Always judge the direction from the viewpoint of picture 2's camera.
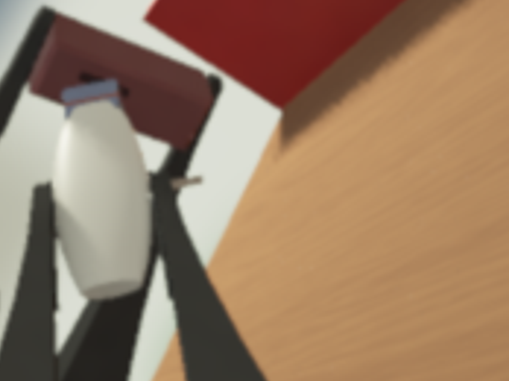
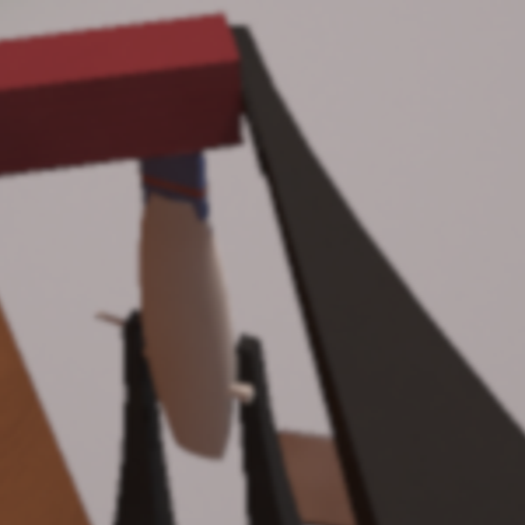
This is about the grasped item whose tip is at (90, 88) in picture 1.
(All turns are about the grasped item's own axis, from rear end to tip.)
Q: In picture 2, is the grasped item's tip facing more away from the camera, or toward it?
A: Toward
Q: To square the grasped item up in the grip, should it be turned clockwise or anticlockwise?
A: Anticlockwise
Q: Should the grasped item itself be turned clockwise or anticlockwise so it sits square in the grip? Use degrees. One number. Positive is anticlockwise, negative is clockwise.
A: 7
